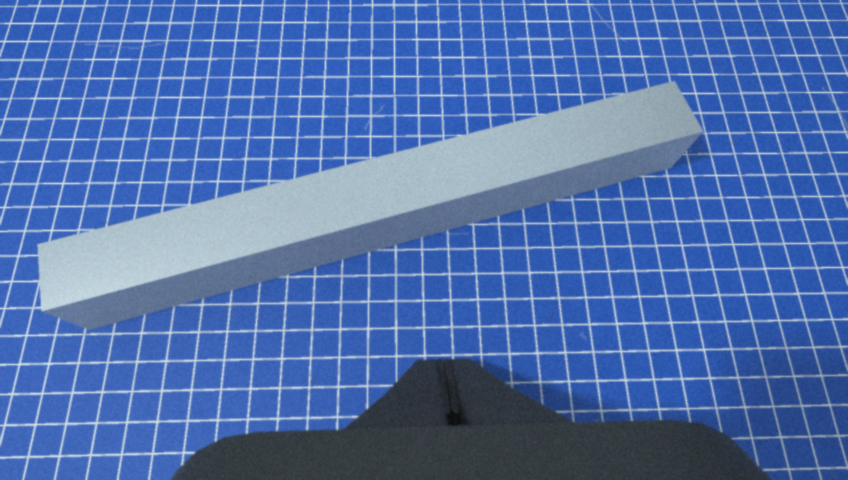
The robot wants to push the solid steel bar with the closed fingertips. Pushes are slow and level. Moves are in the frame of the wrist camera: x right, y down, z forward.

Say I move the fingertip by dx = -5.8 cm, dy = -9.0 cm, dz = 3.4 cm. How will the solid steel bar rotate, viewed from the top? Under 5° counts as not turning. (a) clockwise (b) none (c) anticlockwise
a
